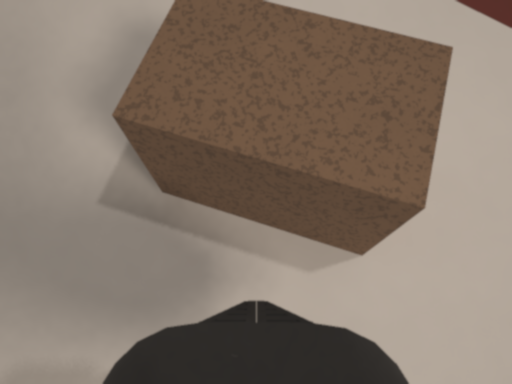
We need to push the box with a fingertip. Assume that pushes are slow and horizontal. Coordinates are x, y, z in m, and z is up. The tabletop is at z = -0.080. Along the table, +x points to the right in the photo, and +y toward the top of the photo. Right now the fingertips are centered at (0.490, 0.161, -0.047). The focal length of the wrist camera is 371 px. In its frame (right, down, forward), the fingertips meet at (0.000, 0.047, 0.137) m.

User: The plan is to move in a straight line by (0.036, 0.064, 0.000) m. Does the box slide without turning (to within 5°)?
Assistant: No
